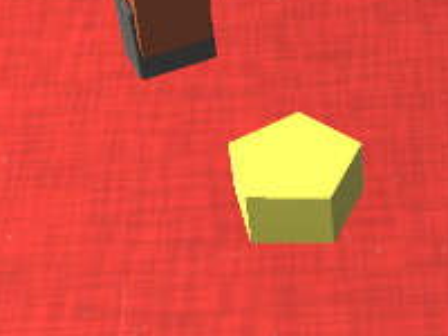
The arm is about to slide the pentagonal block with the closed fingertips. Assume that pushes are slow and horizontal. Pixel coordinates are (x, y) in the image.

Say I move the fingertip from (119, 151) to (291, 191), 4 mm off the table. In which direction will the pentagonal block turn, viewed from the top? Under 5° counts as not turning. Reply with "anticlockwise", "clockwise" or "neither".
neither
